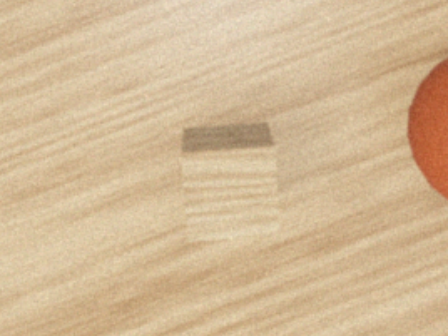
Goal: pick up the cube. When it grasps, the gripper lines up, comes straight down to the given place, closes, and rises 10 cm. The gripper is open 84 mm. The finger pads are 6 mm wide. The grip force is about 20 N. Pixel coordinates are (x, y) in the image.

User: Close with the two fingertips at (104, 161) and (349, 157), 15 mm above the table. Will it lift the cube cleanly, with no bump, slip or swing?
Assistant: Yes
